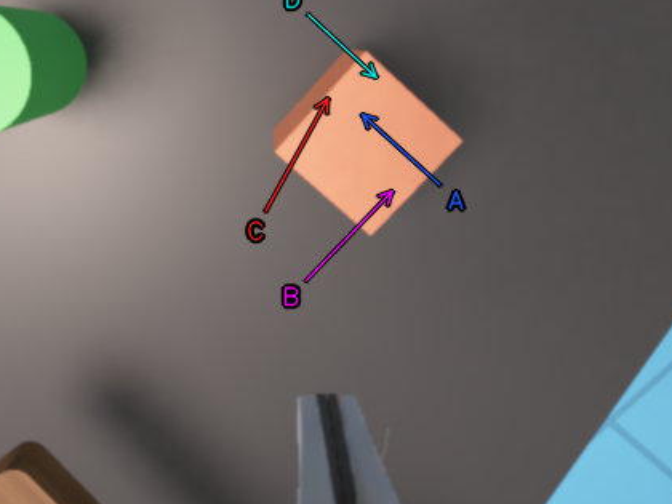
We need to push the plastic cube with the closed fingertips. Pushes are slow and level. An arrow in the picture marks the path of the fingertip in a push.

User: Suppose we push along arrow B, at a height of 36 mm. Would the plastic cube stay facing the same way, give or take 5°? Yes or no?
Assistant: No
